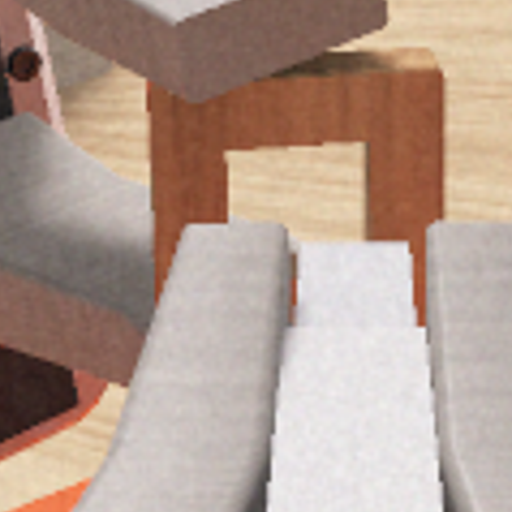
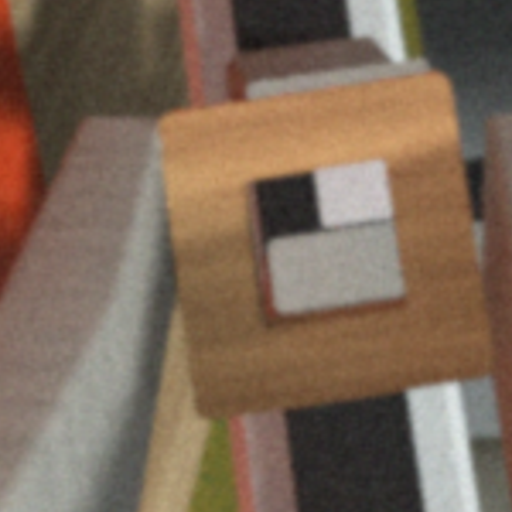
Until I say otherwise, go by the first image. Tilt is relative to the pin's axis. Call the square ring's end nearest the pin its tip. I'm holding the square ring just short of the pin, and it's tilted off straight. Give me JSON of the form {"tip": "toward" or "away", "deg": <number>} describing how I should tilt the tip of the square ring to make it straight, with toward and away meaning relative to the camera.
{"tip": "toward", "deg": 5}
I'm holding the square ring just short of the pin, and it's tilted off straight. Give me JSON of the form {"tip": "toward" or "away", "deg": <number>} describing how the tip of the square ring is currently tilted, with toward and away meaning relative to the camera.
{"tip": "away", "deg": 5}
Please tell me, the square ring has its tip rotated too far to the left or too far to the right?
Too far to the right.
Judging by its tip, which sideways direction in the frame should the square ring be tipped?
Left
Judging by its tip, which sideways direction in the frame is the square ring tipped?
Right
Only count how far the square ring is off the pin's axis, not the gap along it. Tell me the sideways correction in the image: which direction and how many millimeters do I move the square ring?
Right, 4.7 mm
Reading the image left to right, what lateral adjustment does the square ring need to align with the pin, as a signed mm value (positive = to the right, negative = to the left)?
+4.7 mm
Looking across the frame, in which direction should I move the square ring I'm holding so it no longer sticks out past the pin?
To the right.
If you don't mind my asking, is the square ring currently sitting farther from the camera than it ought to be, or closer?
farther
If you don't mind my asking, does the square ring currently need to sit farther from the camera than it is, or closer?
closer
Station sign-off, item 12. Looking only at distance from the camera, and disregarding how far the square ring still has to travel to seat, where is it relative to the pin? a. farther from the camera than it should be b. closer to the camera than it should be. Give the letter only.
a
